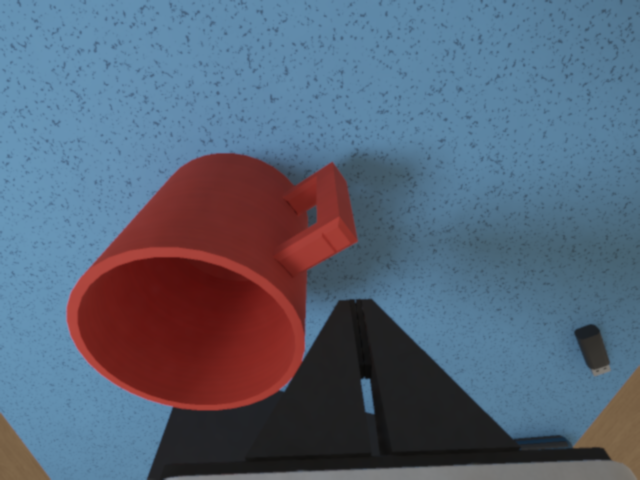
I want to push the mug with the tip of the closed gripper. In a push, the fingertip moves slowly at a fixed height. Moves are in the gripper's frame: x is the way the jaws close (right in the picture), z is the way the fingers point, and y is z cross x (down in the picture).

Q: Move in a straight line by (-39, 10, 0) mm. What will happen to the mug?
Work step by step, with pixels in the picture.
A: The push goes from (354, 305) to (255, 329).
In the picture, it goes mostly left.
The center of mass is at (230, 255). Projected to the push's height, it's at (208, 317).
The push's line passes below the center of mass.
Pushing left, below the center of mass, turns it clockwise.
Answer: It slides, and turns clockwise by about 10° (seen from above).
